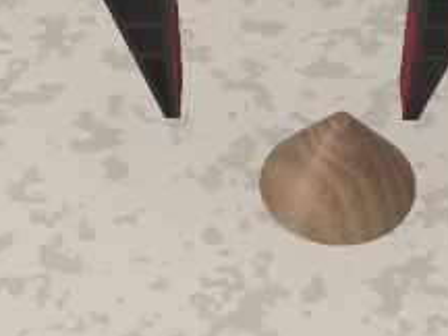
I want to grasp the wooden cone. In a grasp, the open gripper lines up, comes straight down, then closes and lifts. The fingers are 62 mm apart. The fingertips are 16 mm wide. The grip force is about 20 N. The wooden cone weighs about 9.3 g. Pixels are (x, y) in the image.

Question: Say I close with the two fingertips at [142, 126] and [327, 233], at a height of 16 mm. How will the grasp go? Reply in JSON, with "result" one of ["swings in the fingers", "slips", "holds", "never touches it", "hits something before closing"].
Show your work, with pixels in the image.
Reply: Way in: clear.
Between the pads: nothing. They close 9 mm to the side of it.
Answer: {"result": "never touches it"}
